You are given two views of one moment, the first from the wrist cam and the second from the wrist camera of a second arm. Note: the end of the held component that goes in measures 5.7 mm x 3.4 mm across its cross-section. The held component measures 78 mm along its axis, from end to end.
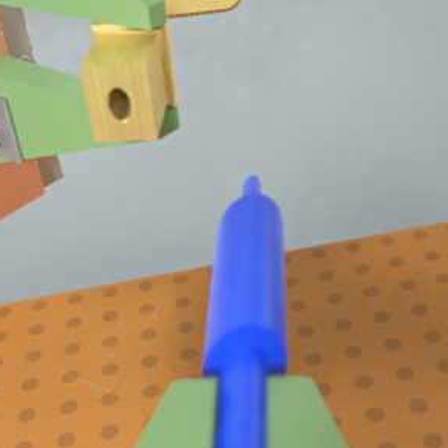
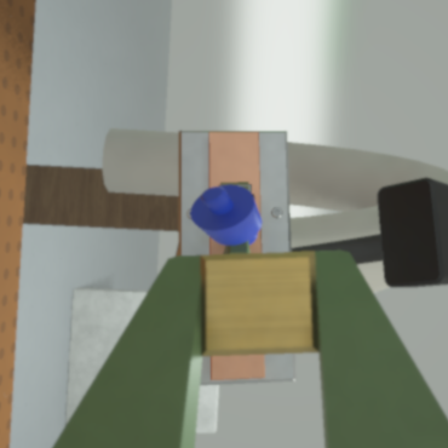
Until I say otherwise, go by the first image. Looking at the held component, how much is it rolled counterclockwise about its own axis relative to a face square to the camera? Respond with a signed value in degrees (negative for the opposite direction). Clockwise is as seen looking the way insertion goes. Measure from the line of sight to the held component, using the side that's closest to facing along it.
-11
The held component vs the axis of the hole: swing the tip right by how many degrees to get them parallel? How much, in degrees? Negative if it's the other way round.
0
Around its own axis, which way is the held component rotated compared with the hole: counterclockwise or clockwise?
clockwise
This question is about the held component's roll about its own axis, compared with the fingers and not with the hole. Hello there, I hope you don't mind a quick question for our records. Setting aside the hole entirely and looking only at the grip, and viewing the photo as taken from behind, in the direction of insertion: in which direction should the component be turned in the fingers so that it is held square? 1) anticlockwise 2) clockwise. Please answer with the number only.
1
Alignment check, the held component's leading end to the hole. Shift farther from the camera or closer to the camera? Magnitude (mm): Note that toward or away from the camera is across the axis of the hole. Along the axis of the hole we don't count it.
4.3 mm closer
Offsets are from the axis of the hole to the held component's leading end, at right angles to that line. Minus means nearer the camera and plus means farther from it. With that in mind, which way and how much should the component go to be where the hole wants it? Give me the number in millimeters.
-4.3 mm
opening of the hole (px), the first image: (119, 104)
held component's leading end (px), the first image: (251, 185)
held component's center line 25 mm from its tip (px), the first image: (248, 263)
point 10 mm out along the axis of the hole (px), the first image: (110, 128)
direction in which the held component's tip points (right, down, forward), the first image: [-0.01, -0.64, 0.77]
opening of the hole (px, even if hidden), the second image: (266, 304)
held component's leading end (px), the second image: (212, 193)
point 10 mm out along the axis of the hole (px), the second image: (268, 304)
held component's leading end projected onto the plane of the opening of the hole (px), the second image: (204, 182)
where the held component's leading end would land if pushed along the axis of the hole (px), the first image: (252, 158)
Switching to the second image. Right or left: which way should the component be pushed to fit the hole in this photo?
It should be pushed to the right.
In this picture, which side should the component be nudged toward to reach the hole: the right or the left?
It should be nudged toward the right.
